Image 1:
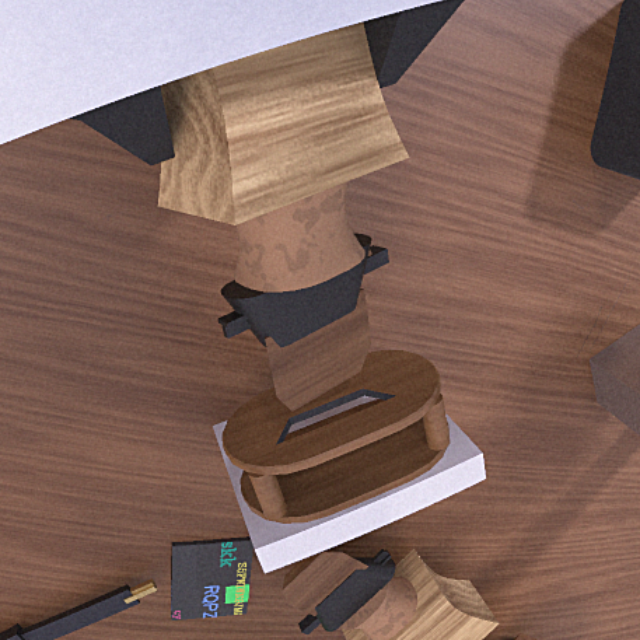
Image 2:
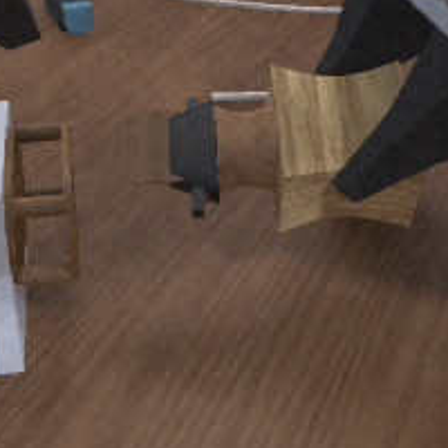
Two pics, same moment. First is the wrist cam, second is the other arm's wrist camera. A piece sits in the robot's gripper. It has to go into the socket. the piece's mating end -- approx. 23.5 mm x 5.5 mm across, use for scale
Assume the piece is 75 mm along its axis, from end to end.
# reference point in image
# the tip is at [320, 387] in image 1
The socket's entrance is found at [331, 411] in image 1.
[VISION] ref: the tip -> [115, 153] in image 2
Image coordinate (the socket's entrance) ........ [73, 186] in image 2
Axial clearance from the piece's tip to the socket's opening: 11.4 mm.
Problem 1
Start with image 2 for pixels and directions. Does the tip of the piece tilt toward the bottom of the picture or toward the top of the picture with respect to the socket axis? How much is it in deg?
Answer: 2.7° up
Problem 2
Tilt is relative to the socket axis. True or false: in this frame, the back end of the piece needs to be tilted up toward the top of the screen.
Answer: True
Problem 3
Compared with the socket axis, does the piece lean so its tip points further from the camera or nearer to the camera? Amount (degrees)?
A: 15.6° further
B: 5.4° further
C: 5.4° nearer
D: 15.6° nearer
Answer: B
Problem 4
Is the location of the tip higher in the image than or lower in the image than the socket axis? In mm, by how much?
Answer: 7.4 mm higher
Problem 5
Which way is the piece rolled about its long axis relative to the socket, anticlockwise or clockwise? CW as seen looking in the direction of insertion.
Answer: Anticlockwise
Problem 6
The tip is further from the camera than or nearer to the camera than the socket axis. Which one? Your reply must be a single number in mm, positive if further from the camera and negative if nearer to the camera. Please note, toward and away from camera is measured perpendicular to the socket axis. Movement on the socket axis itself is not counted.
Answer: -1.9
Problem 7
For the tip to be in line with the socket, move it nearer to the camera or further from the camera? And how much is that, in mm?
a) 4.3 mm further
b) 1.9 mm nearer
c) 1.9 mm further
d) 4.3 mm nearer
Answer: c
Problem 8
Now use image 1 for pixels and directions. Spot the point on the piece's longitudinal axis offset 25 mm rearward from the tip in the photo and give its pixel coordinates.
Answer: [300, 267]
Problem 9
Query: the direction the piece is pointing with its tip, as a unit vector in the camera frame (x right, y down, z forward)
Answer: [0.20, 0.92, 0.35]
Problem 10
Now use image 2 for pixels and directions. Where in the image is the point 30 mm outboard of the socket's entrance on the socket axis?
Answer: [188, 176]
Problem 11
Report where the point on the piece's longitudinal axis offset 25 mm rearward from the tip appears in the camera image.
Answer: [212, 150]
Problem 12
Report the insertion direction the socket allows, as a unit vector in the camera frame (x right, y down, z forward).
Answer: [-0.99, 0.08, -0.13]
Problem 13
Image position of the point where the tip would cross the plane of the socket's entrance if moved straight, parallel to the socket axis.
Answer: [70, 157]
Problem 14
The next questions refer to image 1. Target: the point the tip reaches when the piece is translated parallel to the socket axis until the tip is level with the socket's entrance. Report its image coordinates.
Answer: [334, 433]
